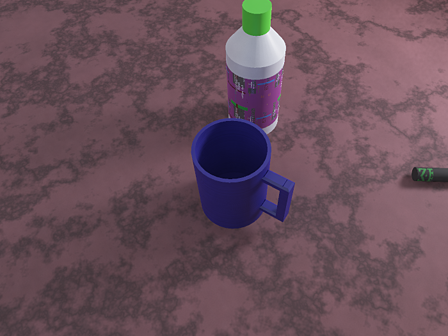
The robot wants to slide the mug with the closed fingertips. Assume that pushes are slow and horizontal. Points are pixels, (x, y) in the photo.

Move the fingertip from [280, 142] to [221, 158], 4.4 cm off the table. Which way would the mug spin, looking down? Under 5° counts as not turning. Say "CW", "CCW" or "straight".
CCW
